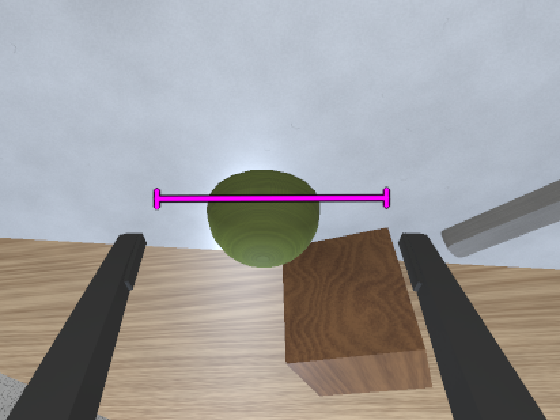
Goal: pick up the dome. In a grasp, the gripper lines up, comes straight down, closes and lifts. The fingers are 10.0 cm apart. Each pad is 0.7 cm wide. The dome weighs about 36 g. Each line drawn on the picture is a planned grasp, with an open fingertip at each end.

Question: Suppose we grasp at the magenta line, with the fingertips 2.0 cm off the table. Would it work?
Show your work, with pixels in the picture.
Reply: Open fingertips: [156, 198] and [386, 197]
Way in: clear.
Between the pads: nothing. They close 0.7 cm to the side of it.
Answer: No
